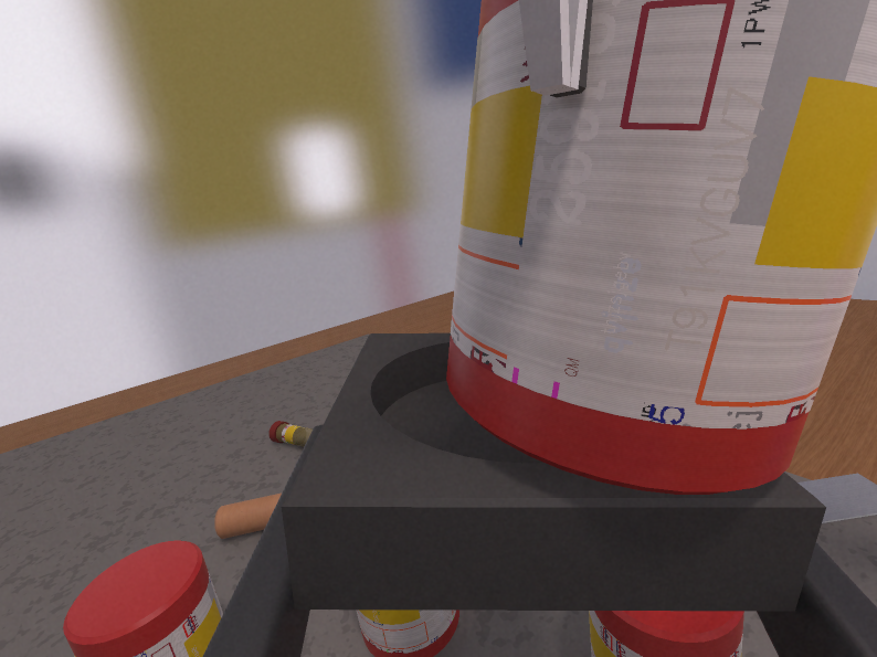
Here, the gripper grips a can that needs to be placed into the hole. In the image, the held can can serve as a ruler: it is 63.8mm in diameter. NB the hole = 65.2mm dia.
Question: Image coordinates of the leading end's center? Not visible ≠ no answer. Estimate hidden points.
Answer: (597, 398)

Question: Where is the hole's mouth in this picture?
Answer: (504, 382)

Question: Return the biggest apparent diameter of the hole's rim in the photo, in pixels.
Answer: 281

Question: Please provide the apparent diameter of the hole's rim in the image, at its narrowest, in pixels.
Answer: 122

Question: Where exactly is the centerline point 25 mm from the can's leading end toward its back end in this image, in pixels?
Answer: (621, 280)

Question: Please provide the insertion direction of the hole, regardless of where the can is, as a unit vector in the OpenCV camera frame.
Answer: [0.01, 0.96, 0.28]

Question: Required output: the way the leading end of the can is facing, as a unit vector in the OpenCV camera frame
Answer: [-0.08, 0.96, 0.28]

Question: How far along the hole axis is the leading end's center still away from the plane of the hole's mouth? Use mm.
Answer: 3.5 mm

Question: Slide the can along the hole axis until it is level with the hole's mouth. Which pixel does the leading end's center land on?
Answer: (595, 412)

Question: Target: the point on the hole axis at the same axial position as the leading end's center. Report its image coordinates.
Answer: (504, 369)

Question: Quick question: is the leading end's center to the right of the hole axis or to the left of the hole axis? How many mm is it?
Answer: 20.5 mm right

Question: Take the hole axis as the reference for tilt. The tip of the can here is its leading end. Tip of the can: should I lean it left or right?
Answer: Right.

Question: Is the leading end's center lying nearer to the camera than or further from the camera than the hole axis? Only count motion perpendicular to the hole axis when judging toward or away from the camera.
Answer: nearer

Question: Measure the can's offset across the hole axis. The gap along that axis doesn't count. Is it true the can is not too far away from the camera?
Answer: Yes

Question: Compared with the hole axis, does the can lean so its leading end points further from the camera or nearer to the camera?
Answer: nearer

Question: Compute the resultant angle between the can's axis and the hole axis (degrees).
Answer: 5
